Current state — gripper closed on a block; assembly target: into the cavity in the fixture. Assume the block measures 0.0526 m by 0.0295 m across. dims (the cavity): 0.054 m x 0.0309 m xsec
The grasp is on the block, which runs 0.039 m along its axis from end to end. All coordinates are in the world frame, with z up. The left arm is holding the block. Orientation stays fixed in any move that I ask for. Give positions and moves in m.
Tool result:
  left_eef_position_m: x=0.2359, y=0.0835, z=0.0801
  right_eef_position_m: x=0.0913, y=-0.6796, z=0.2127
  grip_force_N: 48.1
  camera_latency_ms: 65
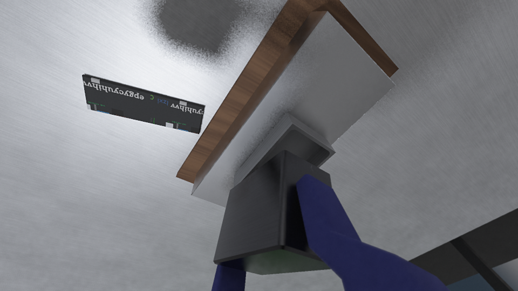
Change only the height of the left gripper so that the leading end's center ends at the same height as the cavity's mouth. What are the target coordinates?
x=0.2359, y=0.0835, z=0.0679
